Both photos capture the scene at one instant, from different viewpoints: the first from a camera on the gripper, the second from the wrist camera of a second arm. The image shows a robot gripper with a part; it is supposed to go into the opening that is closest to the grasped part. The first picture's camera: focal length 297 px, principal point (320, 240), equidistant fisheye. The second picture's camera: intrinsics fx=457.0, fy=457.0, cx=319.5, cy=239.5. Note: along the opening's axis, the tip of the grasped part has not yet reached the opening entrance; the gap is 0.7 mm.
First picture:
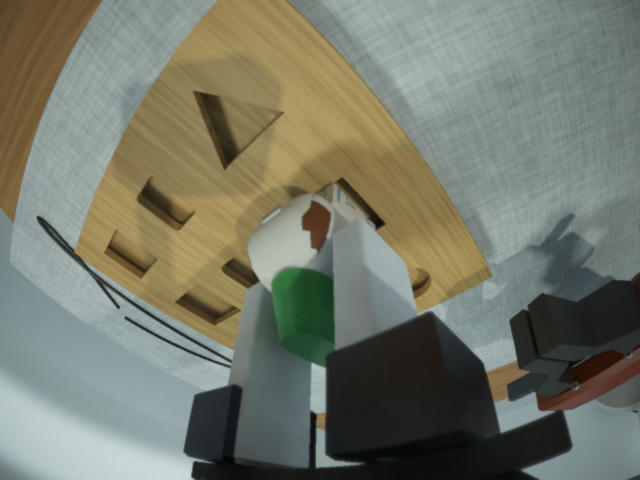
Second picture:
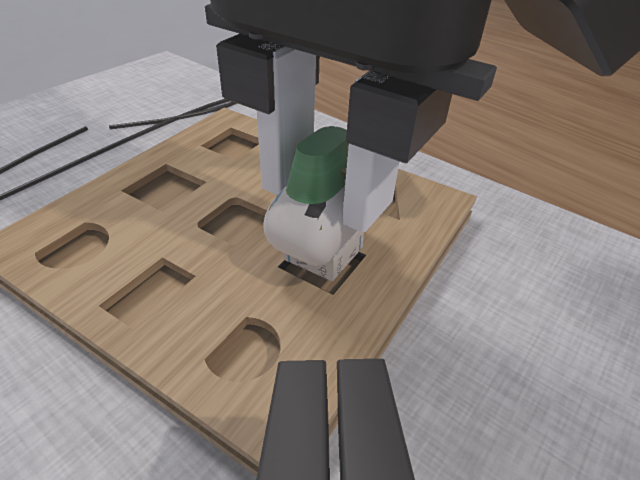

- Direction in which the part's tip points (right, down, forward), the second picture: [0.00, 0.76, 0.65]
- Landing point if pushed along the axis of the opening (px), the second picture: (323, 256)
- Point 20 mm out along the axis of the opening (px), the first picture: (337, 260)
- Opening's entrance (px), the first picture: (337, 220)
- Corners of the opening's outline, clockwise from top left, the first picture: (289, 217), (341, 179), (383, 223), (332, 254)
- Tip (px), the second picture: (323, 254)
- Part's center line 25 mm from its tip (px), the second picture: (323, 204)
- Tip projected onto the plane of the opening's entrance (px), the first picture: (330, 218)
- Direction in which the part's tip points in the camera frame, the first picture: [0.07, -0.69, 0.72]
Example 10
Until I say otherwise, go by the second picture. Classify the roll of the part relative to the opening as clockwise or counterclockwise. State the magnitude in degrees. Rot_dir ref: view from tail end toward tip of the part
0 deg
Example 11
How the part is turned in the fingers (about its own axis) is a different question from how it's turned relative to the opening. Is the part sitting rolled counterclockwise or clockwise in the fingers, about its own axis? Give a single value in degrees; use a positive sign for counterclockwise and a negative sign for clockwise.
0
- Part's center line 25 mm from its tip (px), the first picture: (326, 273)
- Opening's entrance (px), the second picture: (322, 260)
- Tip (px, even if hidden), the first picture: (329, 219)
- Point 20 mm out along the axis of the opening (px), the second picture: (324, 222)
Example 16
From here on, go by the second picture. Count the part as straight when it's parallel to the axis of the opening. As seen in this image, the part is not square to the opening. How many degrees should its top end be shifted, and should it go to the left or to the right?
2 degrees, to the right
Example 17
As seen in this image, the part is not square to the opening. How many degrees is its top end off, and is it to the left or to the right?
2 degrees, to the left
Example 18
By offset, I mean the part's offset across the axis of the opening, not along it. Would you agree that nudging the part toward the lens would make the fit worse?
No
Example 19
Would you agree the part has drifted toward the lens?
No
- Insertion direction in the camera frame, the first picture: [0.03, -0.67, 0.74]
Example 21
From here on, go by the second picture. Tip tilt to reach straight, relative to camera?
2° away from the camera.
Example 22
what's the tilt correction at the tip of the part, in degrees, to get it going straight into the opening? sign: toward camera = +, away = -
-2°
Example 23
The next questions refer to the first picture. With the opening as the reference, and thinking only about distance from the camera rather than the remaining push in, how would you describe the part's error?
Closer to the camera than the target
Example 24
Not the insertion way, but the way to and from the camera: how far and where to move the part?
1.2 mm farther from the camera
